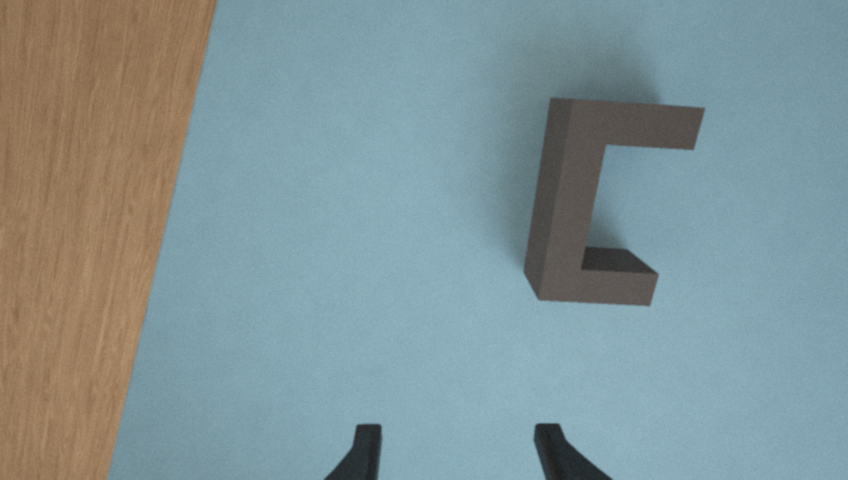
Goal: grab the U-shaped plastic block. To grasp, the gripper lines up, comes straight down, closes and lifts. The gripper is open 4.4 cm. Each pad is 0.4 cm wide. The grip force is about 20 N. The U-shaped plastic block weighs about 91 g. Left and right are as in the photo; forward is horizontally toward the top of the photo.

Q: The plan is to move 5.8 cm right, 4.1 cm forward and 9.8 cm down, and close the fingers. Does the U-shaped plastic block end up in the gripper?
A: Yes.
